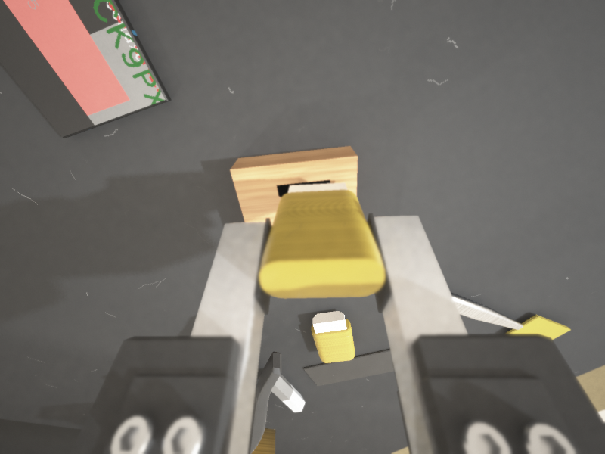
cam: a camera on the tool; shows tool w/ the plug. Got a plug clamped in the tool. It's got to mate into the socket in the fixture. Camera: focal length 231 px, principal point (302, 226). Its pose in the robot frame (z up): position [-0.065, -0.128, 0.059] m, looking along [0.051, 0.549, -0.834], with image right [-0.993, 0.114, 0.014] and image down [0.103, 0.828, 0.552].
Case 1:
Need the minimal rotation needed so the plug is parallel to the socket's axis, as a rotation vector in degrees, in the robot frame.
[-3, -3, 0]
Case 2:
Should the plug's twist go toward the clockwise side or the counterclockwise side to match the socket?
counterclockwise
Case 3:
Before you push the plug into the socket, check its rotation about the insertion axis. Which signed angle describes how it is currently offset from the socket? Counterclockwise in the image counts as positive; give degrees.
-2°
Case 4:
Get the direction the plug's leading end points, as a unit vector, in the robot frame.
[-0.05, 0.05, -1.00]
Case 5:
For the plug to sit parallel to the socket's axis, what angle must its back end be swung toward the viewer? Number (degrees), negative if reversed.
-3
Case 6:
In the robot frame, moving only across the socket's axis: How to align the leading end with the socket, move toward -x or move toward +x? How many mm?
+x, 5.6 mm
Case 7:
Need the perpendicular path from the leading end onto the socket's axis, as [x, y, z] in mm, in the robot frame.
[5.6, -0.2, 0.0]
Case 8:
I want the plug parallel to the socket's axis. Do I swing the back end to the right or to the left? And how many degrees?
Right, 3°
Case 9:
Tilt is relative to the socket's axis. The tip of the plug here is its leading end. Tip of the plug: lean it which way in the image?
Left
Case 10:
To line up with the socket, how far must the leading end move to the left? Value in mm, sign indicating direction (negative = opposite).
5.6
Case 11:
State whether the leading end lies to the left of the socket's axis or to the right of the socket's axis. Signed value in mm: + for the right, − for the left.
5.6
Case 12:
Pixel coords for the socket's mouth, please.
(304, 191)
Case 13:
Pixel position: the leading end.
(317, 193)
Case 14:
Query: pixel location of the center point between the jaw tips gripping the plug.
(319, 228)
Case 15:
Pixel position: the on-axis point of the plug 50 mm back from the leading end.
(320, 273)
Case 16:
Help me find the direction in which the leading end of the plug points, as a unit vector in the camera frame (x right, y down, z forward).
[0.04, -0.51, 0.86]
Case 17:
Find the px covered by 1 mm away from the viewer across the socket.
2.1
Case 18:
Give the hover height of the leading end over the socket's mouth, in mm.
2.8 mm
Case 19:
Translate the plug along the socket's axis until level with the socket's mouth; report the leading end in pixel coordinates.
(317, 190)
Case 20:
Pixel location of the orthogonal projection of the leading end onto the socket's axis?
(304, 194)
